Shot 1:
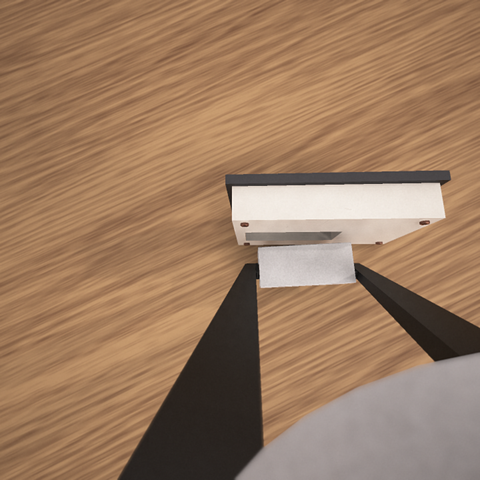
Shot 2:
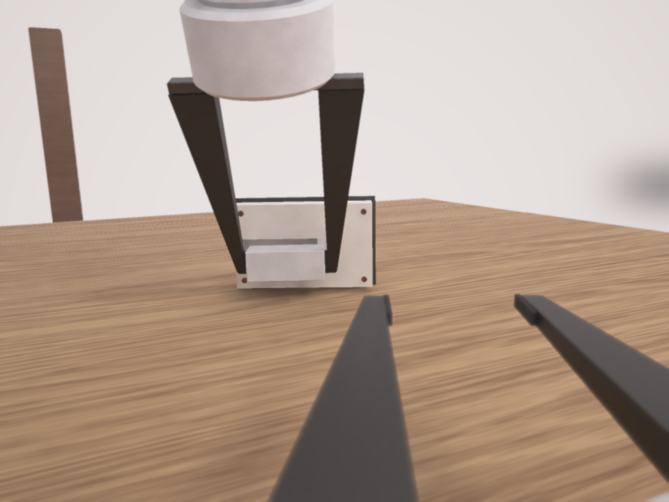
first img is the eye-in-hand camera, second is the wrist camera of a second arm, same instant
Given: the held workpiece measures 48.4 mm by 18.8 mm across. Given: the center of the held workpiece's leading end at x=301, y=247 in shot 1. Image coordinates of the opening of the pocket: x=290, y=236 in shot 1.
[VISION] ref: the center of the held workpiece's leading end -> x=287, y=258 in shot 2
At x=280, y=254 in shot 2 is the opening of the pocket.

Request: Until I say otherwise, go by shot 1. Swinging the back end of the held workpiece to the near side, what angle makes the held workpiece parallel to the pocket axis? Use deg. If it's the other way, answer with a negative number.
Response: +2

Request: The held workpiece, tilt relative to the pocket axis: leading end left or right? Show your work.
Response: Leading end at x=301, y=247
20 mm back along its center line: x=304, y=283
If it were straight, that would be at x=302, y=283
The difference has a component of 1.7 px right
At about 1.89 px/mm, that's 1.7 / 1.89 = 0.9 mm
Its back end leans asin(0.9 / 20) = 3° that way, so its leading end points left
Final answer: left

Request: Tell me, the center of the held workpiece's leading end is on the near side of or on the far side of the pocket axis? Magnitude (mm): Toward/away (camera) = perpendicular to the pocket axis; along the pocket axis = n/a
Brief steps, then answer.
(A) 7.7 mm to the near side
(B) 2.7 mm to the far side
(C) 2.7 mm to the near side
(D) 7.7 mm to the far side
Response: Shot 1: leading end at x=301, y=247, pocket at x=290, y=236
Shot 2: leading end at x=287, y=258, pocket at x=280, y=254
Let g be the gap along the axis, d the offset away from shot 1's camera, and s the offset to the right in shot 1
s ≈ 5.5 mm
In shot 1 it looks 6.3 mm out along the axis: 0.98 g + 0.22 d = 6.3
In shot 2 it looks 5.8 mm across the axis (right is positive): 0.71 d + 0.71 s = 5.8
Solving: g = 5.8 mm, d = 2.7 mm
Final answer: B
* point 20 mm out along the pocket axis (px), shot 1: x=292, y=272
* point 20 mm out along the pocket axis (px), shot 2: x=275, y=260
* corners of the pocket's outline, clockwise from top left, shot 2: x=241, y=239, x=317, y=238, x=318, y=268, x=243, y=269
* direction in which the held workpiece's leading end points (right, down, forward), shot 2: [-0.01, -0.21, 0.98]
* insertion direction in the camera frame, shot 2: [0.04, -0.19, 0.98]
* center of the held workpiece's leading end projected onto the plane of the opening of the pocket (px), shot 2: x=288, y=256
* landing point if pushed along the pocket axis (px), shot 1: x=300, y=237
